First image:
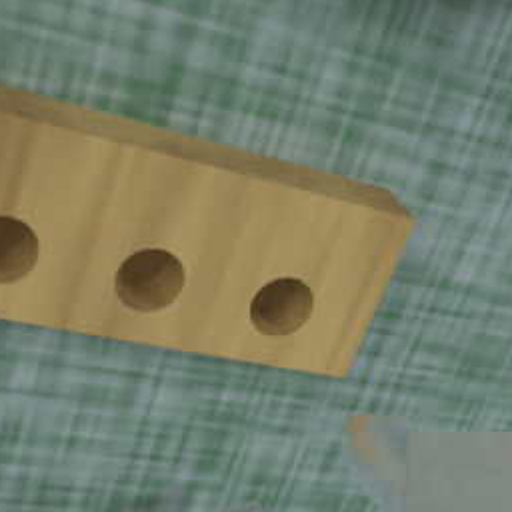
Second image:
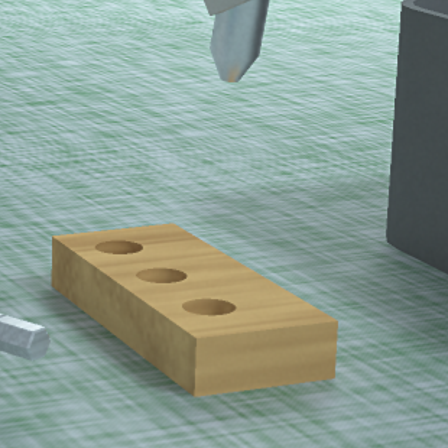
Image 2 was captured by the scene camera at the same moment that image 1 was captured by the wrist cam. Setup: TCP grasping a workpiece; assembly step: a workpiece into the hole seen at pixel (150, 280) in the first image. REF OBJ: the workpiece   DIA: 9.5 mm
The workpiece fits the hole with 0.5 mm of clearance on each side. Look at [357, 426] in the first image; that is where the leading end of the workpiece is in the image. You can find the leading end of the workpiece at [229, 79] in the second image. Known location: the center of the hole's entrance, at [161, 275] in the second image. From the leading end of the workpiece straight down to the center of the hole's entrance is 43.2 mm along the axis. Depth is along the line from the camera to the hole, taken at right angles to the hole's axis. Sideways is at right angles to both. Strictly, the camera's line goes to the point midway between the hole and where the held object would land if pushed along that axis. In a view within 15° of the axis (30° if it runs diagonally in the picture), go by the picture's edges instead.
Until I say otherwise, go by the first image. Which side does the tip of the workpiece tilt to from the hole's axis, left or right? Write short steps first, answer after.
Tip at [357, 426]
10 mm back along its center line: [402, 471]
If it were straight, that would be at [389, 475]
The difference has a component of 14.1 px right
At about 8.7 px/mm, that's 14.1 / 8.7 = 1.6 mm
Its tail end leans asin(1.6 / 10) = 9° that way, so its tip points left
So: Left
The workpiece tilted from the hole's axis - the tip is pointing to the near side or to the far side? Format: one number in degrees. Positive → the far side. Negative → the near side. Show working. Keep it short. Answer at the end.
Tip at [357, 426]
10 mm back along its center line: [402, 471]
If it were straight, that would be at [389, 475]
The difference has a component of 4.6 px to the far side
At about 6.21 px/mm, that's 4.6 / 6.21 = 0.7 mm
Its tail end leans asin(0.7 / 10) = 4° that way, so its tip points to the near side
So: -4
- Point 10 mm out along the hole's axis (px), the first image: [165, 314]
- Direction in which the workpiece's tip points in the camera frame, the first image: [-0.49, -0.52, 0.70]
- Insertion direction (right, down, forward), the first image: [-0.33, -0.55, 0.77]
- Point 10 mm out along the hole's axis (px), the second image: [162, 228]
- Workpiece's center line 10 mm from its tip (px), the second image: [238, 29]
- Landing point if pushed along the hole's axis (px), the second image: [221, 292]
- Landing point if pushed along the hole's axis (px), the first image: [254, 263]
